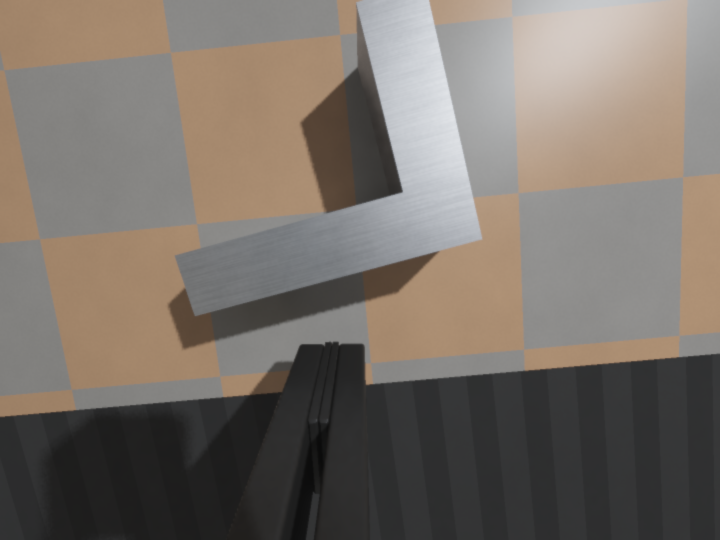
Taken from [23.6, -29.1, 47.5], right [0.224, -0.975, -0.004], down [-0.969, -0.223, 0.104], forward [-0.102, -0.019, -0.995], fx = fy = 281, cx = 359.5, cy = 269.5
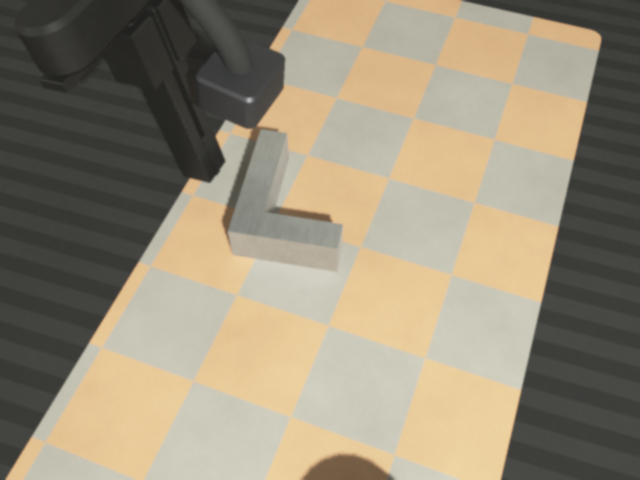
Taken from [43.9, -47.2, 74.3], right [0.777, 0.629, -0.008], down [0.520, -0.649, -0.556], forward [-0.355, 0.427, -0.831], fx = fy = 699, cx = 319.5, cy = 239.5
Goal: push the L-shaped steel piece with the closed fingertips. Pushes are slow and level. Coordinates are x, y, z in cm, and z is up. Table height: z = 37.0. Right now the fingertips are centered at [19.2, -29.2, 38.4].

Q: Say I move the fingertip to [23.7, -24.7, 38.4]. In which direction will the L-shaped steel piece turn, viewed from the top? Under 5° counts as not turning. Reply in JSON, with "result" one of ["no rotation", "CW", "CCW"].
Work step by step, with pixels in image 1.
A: The push goes from [333, 369] to [225, 204].
In image 1, it goes mostly up.
The center of mass is at [358, 198].
The push's line passes left of the center of mass.
Pushing up, left of the center of mass, turns it clockwise.
Answer: {"result": "CW"}

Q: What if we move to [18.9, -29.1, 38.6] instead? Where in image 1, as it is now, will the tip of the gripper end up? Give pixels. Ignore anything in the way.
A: [328, 376]

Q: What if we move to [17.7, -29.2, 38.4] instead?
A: [324, 409]
